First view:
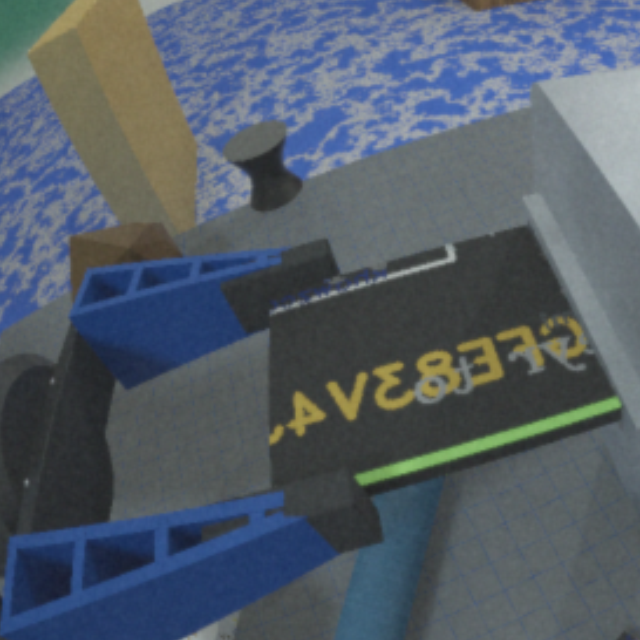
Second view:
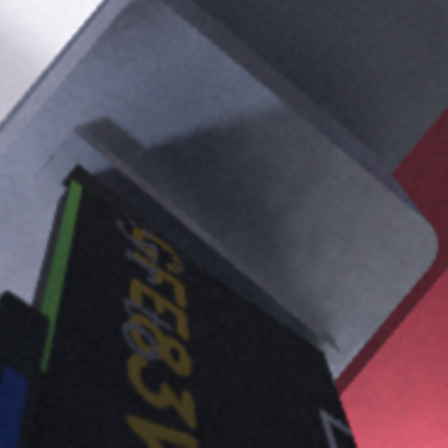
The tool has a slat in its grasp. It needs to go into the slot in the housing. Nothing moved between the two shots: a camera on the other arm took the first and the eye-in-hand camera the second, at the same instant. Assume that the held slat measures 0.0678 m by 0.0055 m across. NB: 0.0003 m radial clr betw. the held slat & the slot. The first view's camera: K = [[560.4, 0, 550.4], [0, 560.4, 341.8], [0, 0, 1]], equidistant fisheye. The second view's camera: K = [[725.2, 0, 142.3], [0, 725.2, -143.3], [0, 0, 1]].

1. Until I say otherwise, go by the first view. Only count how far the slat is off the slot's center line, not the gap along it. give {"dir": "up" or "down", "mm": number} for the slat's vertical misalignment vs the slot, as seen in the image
{"dir": "up", "mm": 1}
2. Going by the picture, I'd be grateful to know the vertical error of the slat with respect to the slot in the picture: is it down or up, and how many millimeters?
Up, 1 mm
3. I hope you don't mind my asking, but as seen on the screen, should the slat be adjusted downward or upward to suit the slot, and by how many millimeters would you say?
Downward, 1 mm
